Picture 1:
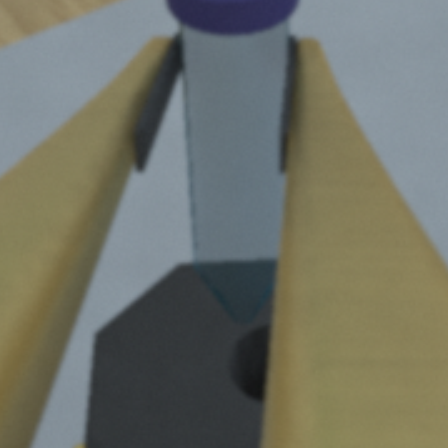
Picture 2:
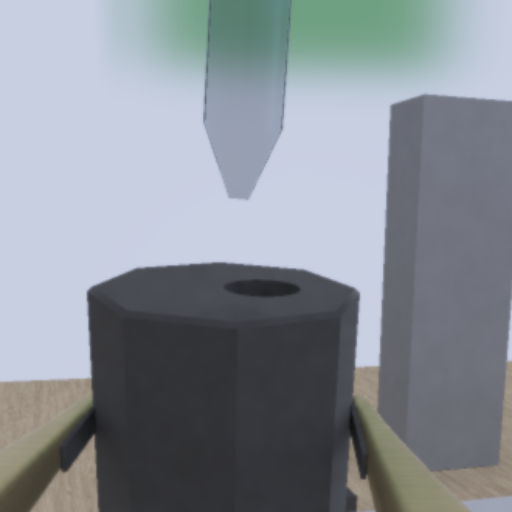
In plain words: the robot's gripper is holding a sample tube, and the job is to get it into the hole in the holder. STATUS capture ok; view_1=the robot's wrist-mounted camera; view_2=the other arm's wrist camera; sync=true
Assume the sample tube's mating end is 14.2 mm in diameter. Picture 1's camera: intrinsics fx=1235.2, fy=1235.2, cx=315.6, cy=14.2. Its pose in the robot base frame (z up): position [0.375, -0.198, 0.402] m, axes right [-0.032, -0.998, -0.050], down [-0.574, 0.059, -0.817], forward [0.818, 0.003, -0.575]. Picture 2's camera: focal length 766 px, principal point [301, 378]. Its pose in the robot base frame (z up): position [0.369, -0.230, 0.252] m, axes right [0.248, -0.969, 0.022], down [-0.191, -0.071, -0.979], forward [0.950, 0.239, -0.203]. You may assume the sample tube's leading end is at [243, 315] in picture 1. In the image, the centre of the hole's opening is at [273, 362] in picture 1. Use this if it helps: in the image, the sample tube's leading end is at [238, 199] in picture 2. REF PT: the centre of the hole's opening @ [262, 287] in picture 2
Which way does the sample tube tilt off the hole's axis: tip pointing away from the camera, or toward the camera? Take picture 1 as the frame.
Toward
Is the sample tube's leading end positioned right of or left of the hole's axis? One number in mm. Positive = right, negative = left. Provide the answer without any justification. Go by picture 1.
-4
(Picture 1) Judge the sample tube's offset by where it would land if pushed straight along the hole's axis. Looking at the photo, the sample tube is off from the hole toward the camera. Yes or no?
Yes
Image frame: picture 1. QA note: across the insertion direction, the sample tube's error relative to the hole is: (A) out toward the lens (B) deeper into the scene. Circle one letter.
A
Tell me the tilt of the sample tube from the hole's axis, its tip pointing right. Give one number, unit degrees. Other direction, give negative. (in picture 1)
-1
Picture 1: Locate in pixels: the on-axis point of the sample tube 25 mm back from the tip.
[239, 196]
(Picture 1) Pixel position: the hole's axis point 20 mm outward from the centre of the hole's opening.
[271, 290]
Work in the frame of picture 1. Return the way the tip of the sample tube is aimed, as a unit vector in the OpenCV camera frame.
[-0.01, 0.82, 0.58]
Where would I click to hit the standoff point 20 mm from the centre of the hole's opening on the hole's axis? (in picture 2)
[264, 179]
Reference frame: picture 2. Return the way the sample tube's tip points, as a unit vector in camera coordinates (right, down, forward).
[-0.08, 0.97, 0.22]
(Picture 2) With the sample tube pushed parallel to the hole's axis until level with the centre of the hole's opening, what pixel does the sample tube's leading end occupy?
[237, 287]
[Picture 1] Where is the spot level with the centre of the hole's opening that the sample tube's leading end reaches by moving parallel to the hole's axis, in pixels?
[246, 373]
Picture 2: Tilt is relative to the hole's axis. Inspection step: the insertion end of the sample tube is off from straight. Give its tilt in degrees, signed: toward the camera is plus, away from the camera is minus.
6°
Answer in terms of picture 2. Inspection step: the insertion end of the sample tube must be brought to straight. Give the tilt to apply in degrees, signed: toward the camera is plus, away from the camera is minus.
-6°
